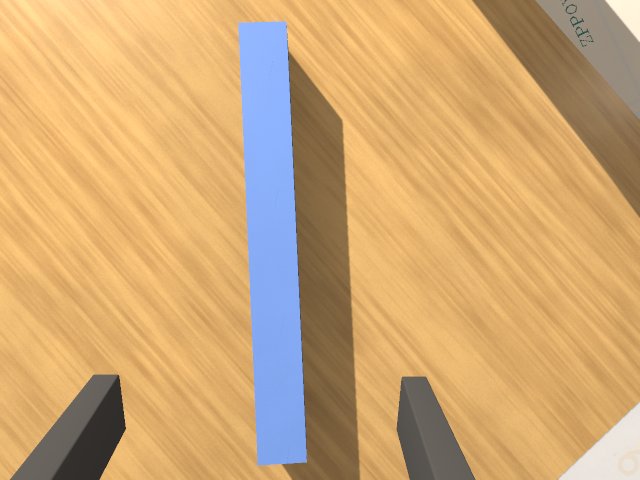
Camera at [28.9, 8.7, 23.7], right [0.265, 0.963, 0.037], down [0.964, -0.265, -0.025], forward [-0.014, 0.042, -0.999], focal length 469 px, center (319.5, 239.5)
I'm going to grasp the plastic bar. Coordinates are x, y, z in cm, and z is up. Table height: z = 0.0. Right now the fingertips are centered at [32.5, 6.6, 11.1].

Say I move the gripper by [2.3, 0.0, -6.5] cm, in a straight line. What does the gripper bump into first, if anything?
Nothing

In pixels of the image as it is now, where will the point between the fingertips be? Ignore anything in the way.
[291, 407]

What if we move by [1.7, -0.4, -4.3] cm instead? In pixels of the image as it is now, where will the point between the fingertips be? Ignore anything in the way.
[274, 414]

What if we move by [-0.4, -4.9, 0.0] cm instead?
[76, 441]

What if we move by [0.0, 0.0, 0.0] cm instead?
[262, 403]

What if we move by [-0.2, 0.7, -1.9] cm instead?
[288, 372]

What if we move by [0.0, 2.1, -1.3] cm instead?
[335, 369]
